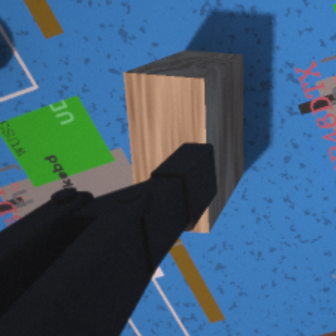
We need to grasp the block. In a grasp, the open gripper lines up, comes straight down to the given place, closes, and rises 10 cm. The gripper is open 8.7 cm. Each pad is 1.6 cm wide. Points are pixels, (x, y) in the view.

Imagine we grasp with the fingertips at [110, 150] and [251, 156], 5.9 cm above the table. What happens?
It's held firmly, and lifts cleanly.
